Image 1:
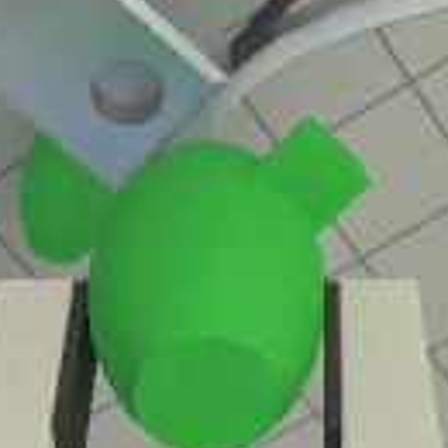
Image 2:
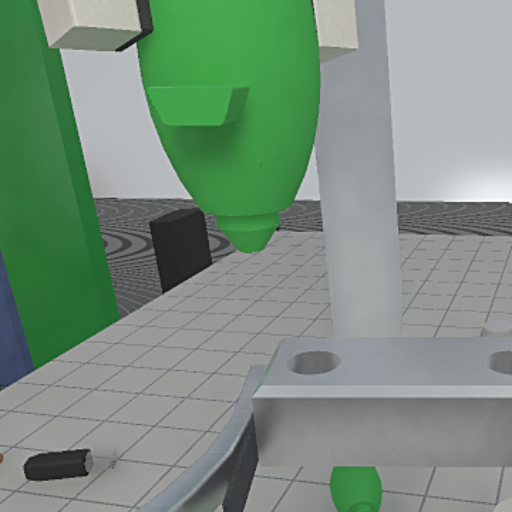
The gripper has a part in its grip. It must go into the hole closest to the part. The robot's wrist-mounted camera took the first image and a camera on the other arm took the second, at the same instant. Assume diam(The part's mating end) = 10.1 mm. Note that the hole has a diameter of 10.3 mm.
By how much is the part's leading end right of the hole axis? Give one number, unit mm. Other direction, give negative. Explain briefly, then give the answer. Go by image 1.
Leading end at (206, 168), hole at (127, 92)
Gap along the axis ≈ 24.5 mm
Pushed straight in, it lands at (205, 89)
Its miss has a component of 78.1 px right
Scale that way ≈ 7.27 px/mm
Offset = 78.1 / 7.27 = 10.7 mm
So: 10.7
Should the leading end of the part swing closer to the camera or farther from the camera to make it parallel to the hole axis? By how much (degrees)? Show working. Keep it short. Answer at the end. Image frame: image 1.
If it were straight, the part would be seen about 26° from end-on
It's seen about 26° from end-on
Its tail end leans 26 - 26 = 0°
So: 0°
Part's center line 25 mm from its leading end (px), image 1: (207, 269)
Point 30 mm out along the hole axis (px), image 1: (117, 192)
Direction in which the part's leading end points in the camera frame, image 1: [-0.06, -0.54, 0.84]
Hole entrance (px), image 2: (313, 362)
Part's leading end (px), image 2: (251, 249)
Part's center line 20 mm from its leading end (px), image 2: (238, 124)
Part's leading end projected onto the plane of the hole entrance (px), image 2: (265, 381)
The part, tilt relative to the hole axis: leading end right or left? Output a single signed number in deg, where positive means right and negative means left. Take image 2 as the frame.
0
